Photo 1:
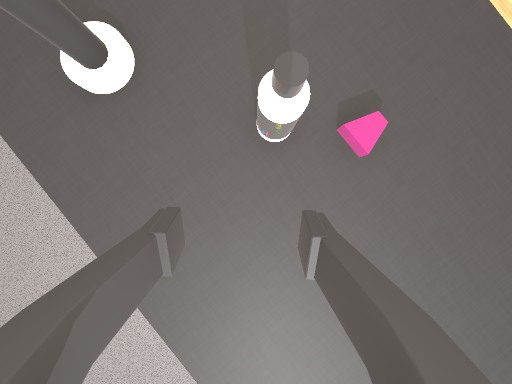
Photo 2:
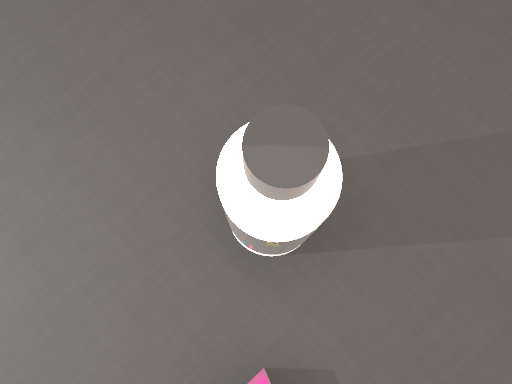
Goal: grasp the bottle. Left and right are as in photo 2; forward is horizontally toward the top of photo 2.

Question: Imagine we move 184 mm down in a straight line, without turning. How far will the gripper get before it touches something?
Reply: All the way
